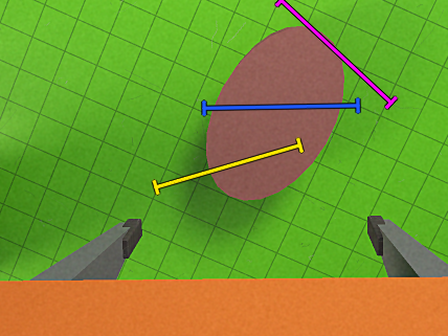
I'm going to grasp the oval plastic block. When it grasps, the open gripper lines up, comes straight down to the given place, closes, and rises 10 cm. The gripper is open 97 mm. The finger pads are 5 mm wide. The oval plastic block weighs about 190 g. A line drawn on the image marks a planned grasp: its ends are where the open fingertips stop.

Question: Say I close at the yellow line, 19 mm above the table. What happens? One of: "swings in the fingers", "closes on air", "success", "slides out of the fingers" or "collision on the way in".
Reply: collision on the way in
